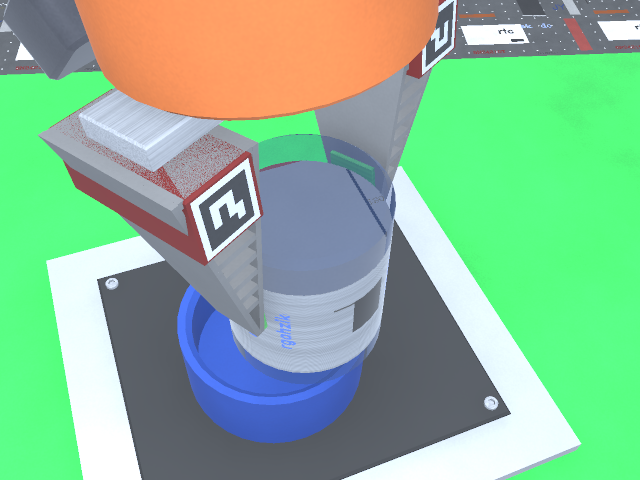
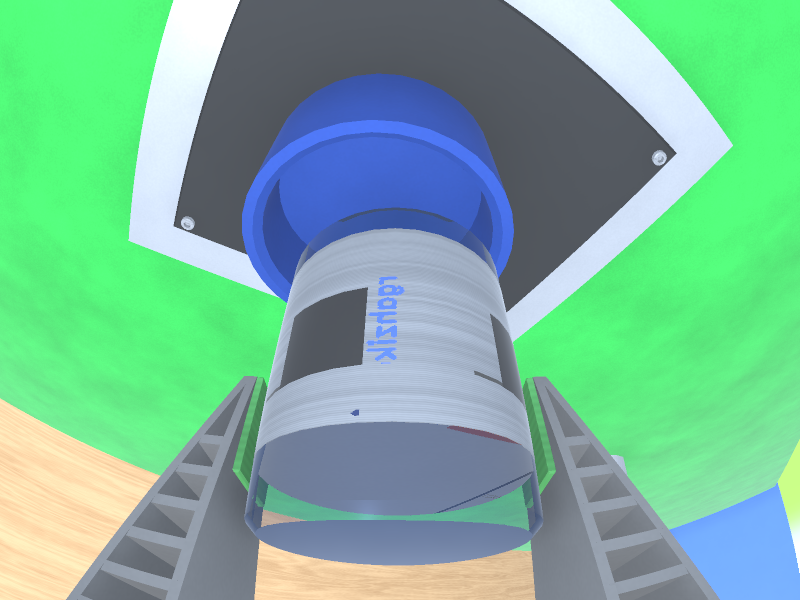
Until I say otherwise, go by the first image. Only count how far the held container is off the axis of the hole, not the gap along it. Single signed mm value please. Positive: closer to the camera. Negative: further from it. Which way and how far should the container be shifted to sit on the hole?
-3.4

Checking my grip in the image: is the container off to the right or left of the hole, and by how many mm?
Right, 11.0 mm

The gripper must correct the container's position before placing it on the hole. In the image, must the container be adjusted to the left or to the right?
To the left

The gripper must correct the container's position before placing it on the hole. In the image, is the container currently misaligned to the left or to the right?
To the right
